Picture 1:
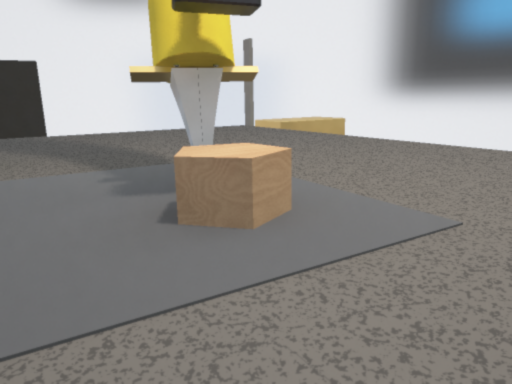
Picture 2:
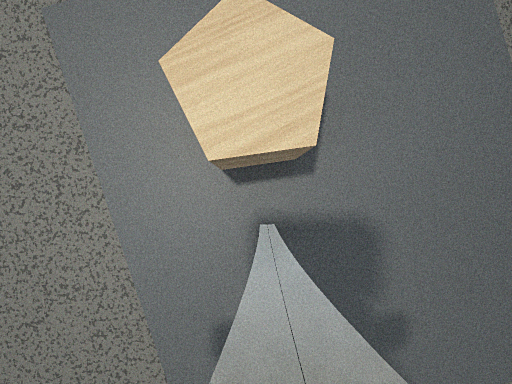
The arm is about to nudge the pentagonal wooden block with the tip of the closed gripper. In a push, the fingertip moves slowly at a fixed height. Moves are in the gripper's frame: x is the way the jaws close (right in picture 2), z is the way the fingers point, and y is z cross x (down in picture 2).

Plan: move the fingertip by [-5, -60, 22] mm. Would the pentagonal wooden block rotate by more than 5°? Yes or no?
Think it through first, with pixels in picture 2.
The push goes from [267, 232] to [255, 131].
In picture 2, it goes mostly up.
The center of mass is at [251, 99]. Projected to the push's height, it's at [251, 109].
The push's line passes through the center of mass.
Pushing up, through the center of mass, slides it with almost no turn.
Answer: No

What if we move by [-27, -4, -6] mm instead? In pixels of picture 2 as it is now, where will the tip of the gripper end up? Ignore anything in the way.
[223, 233]
